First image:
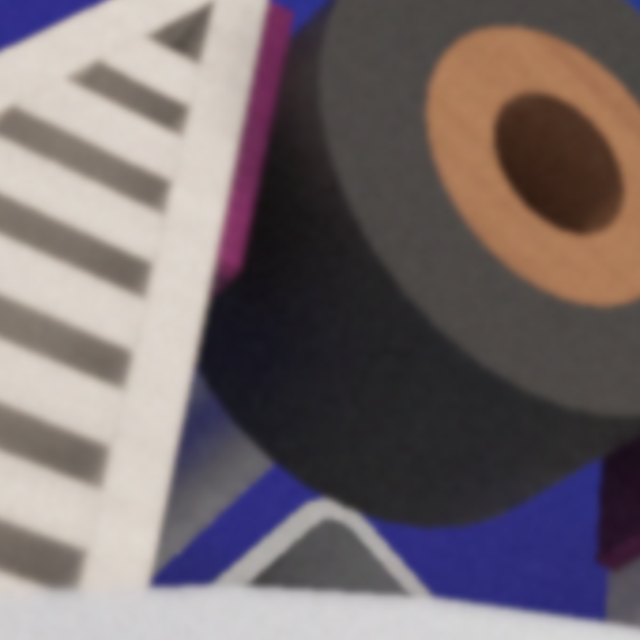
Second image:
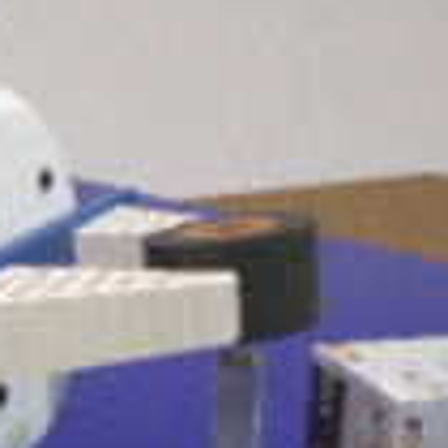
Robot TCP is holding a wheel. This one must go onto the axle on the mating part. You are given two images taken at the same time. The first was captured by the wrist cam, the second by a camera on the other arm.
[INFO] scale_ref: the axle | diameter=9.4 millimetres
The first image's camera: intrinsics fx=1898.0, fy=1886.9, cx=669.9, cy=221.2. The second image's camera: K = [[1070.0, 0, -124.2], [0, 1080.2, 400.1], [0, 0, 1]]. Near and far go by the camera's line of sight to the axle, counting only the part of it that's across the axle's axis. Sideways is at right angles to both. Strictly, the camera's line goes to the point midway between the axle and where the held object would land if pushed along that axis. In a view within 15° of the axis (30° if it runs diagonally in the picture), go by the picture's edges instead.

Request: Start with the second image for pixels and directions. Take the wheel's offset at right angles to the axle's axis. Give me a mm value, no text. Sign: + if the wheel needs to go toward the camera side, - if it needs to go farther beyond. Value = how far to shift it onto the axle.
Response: -1.0

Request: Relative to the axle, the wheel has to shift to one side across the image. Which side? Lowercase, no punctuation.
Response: right

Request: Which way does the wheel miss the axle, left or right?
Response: left

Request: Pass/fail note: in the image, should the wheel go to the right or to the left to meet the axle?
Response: To the right

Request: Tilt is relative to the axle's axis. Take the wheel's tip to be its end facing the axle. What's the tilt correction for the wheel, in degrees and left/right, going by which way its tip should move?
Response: 8° left
